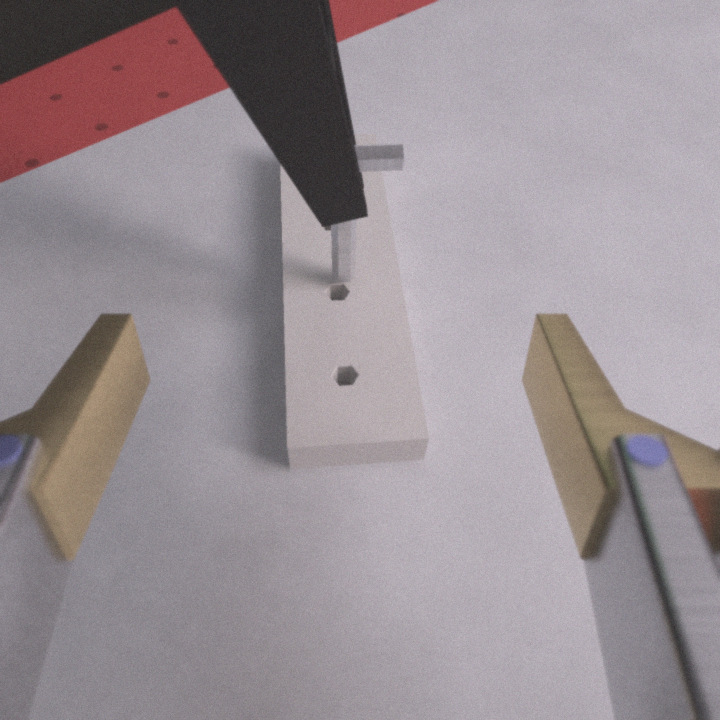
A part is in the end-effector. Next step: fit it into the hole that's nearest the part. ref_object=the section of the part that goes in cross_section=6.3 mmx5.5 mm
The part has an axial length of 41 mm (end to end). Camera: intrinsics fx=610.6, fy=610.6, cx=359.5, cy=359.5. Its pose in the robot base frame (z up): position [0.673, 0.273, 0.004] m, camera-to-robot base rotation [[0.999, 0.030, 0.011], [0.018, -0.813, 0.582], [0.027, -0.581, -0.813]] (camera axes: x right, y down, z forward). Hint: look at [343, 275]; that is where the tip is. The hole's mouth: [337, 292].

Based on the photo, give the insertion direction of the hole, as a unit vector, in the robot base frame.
[0.00, 0.00, -1.00]
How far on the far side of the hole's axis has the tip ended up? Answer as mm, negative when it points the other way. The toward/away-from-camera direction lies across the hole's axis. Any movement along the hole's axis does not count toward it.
4.0
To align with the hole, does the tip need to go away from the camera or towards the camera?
Towards
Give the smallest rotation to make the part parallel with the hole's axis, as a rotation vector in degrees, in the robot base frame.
[0, 0, 0]
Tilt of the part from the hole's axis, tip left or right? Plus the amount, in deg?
0 deg
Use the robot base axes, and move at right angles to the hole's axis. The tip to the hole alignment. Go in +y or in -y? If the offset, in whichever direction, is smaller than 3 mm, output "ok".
-y
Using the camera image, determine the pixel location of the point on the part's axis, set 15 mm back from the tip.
[343, 234]
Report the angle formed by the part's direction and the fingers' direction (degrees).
14 deg
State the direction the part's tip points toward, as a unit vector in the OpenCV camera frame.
[-0.02, 0.58, 0.81]
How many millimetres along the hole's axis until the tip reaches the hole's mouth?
2.3 mm
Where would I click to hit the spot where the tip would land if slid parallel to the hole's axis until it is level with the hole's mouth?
[343, 281]
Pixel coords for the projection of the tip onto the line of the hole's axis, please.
[337, 286]
